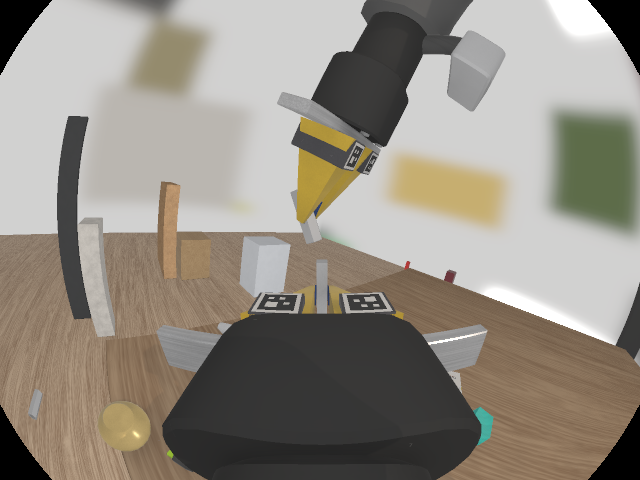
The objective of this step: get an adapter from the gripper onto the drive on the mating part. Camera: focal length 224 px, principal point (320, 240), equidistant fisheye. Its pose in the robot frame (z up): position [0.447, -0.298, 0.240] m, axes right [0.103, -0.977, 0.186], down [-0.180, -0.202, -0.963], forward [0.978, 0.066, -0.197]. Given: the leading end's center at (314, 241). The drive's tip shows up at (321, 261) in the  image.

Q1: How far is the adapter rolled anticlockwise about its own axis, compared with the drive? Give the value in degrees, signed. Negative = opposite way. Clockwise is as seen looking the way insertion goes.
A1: 1
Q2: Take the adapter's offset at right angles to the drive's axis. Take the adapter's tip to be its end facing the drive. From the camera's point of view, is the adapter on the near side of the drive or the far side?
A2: The far side.
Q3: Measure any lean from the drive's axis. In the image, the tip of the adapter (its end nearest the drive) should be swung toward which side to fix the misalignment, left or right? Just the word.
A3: left
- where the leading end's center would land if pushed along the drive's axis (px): (314, 247)
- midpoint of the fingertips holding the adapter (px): (306, 220)
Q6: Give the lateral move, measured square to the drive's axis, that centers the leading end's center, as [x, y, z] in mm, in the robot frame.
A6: [-29.9, -8.2, -0.1]
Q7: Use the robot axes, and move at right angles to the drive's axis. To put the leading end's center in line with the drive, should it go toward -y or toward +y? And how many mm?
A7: -y, 8.2 mm
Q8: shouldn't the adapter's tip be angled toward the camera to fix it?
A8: no
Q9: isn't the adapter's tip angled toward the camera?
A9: yes
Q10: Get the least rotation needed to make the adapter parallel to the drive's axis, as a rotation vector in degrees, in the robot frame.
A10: [18, -5, 2]
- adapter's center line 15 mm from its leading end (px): (308, 220)
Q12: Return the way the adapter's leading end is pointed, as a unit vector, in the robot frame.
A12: [-0.04, -0.48, -0.88]
